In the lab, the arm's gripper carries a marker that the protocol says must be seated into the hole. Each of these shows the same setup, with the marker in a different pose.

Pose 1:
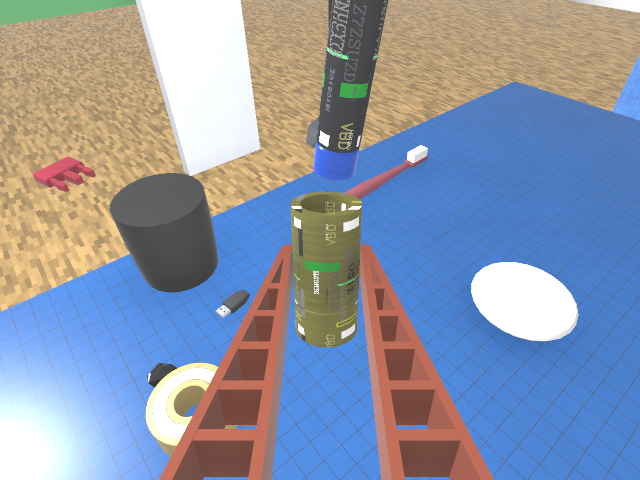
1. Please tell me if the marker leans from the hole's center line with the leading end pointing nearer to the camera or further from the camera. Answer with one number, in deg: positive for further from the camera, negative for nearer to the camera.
16
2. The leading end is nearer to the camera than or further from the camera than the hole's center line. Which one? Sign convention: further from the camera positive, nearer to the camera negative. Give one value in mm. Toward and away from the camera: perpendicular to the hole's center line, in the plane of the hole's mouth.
-2
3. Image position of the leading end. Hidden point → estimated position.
(333, 170)
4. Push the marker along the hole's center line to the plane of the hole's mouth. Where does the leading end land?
(333, 204)
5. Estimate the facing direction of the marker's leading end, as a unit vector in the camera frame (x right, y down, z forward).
[-0.12, 0.74, 0.66]

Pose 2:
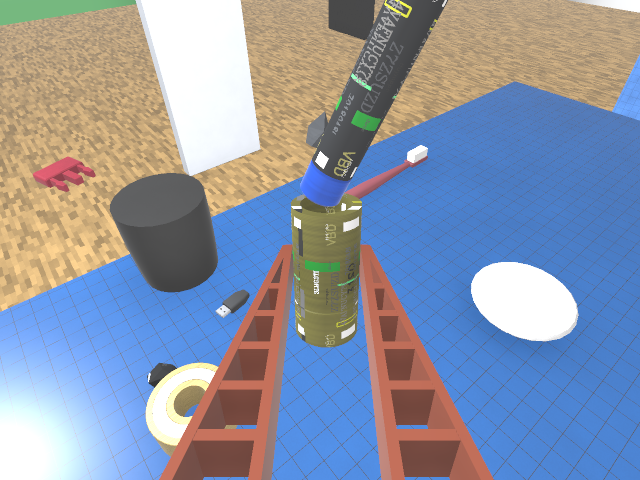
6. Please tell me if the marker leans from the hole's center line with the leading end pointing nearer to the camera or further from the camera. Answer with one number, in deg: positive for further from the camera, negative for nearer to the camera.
11
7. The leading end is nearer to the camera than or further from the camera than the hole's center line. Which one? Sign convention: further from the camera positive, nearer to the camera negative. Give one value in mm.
-9
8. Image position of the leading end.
(318, 194)
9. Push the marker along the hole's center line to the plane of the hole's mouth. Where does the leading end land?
(319, 211)
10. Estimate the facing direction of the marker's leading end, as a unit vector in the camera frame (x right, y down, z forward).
[-0.41, 0.74, 0.54]

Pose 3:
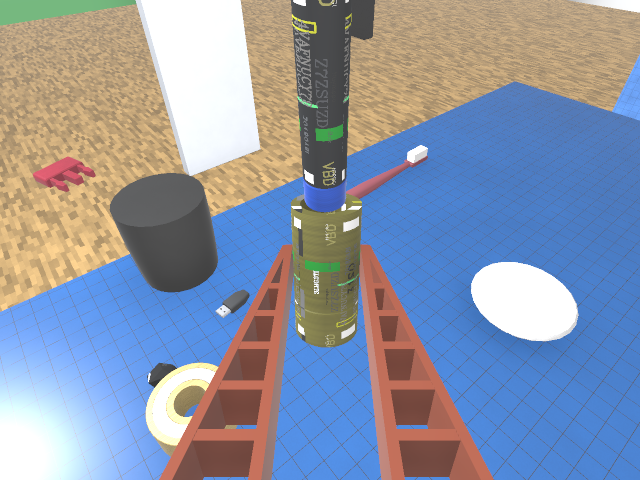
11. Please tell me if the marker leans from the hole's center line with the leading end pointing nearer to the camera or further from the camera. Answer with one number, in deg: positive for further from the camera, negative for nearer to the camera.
22
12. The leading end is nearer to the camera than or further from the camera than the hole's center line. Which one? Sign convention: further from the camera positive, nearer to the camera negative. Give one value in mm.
-4
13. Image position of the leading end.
(325, 199)
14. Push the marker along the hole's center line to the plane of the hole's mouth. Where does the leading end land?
(325, 206)
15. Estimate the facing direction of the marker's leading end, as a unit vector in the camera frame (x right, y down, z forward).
[0.01, 0.68, 0.73]
